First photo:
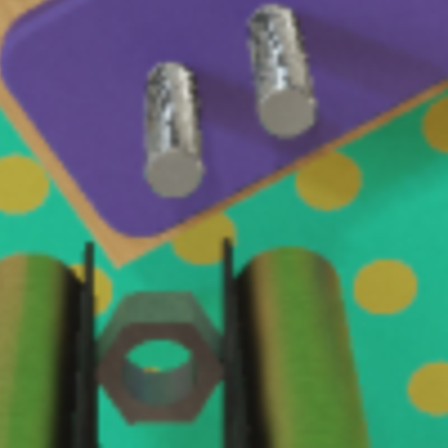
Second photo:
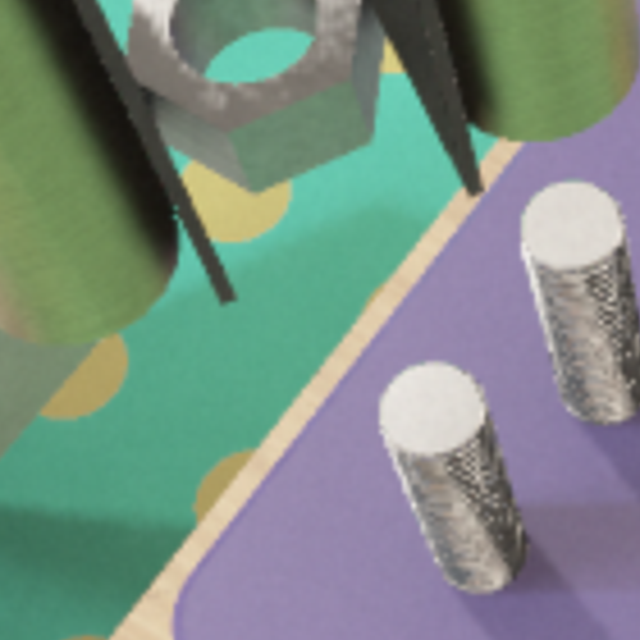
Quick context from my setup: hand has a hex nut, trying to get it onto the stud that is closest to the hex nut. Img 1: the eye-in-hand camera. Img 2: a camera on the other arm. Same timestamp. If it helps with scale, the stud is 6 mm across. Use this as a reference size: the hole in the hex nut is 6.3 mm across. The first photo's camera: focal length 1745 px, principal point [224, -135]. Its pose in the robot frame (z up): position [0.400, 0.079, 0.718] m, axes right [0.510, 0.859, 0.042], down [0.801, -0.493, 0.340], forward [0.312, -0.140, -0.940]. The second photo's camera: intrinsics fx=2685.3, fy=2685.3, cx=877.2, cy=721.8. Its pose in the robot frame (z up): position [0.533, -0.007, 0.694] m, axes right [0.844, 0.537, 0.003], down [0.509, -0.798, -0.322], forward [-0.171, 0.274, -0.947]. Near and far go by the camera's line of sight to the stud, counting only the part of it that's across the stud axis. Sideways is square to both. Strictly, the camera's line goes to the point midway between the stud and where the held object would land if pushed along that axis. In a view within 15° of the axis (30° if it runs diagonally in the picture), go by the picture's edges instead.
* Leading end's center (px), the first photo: [159, 339]
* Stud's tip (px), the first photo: [174, 174]
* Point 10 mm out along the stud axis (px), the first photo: [175, 226]
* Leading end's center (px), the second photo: [271, 89]
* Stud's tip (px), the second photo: [431, 408]
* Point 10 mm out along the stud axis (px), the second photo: [401, 323]
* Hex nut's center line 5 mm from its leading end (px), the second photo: [244, 21]
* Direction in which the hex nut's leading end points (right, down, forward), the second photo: [0.02, 0.36, 0.93]
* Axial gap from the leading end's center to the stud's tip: 30.7 mm
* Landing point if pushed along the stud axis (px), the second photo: [390, 396]
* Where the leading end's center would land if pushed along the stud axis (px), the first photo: [157, 160]
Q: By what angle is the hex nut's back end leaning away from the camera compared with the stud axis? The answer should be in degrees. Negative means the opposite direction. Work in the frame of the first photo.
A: -2.4
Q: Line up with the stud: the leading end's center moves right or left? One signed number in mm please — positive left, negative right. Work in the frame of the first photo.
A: -1.7
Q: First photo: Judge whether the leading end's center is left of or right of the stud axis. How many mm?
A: Left, 1.7 mm
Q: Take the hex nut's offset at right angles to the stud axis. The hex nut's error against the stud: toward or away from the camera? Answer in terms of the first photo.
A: Toward
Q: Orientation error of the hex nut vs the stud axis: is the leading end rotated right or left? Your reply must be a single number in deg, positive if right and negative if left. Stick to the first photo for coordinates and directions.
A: 0.2
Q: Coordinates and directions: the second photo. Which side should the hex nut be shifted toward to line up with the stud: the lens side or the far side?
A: the lens side
